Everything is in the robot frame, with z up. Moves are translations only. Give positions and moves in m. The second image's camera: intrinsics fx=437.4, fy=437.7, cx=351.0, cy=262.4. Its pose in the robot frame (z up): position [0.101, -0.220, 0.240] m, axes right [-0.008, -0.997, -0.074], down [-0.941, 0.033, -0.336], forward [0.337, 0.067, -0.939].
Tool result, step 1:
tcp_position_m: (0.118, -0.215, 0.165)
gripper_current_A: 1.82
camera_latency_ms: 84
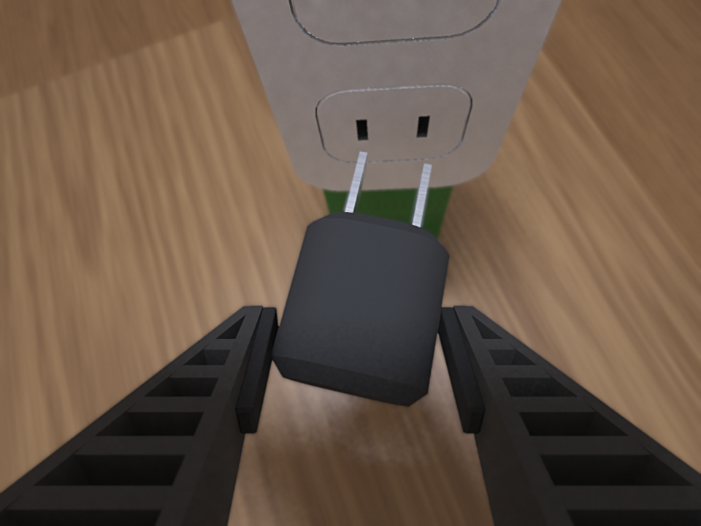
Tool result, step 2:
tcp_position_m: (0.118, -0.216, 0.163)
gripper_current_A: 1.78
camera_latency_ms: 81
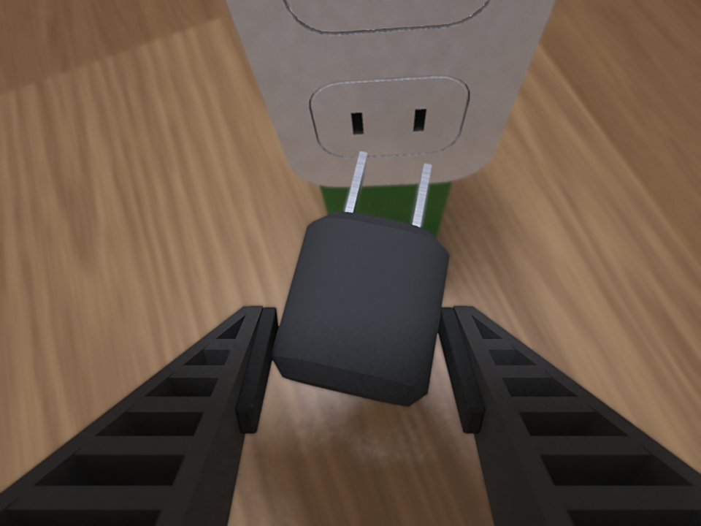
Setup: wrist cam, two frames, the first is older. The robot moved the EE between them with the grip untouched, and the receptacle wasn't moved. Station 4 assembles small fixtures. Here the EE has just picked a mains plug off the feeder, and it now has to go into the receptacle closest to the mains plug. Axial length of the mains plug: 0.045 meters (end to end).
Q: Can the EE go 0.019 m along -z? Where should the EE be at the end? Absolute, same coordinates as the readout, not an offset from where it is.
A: (0.118, -0.216, 0.144)
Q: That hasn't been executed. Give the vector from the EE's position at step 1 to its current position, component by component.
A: (0.000, -0.001, -0.002)
